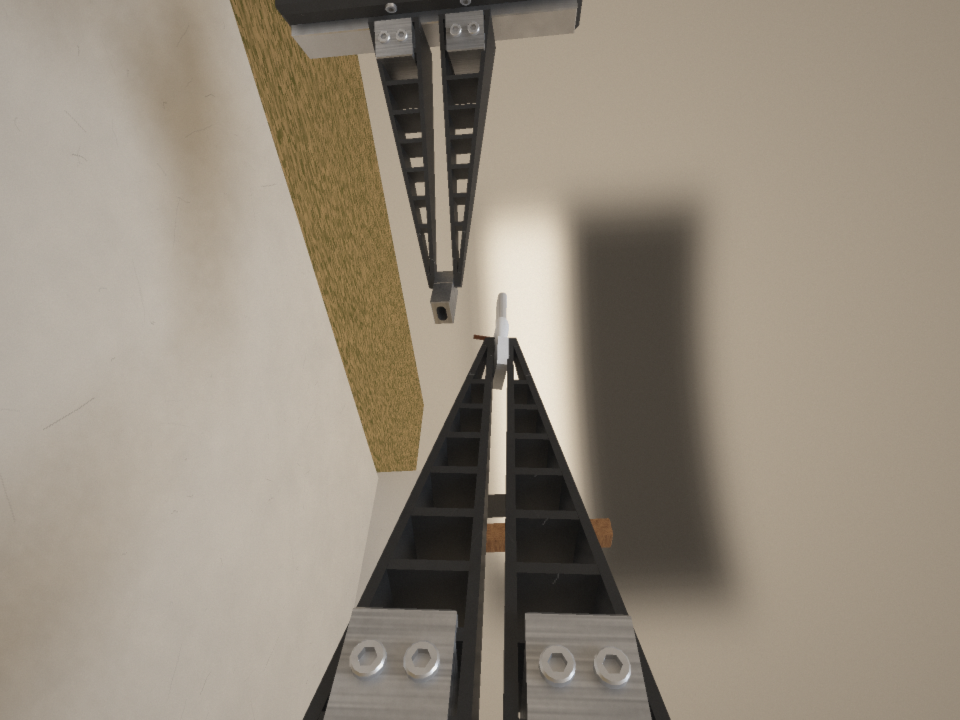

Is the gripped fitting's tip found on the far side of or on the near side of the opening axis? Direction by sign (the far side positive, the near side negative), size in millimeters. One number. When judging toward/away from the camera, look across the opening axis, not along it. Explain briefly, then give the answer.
Leading end at (501, 299), opening at (441, 313)
Gap along the axis ≈ 24.1 mm
Pushed straight in, it lands at (503, 263)
Its miss has a component of 56.3 px to the near side
Scale that way ≈ 1.83 px/mm
Offset = 56.3 / 1.83 = 30.8 mm
So: -30.8
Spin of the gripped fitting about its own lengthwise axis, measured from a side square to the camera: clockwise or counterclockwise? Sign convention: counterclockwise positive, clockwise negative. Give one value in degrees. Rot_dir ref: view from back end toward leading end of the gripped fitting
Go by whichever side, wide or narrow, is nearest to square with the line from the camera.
-9
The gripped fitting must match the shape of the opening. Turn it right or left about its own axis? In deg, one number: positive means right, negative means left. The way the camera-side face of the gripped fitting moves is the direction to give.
-14
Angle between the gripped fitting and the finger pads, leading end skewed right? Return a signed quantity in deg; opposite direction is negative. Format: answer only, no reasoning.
0
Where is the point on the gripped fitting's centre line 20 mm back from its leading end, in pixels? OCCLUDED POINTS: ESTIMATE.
(500, 333)
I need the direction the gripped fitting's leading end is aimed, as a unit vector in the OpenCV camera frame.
[0.03, -0.68, 0.73]
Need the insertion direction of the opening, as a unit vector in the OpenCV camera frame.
[0.04, -0.70, 0.71]
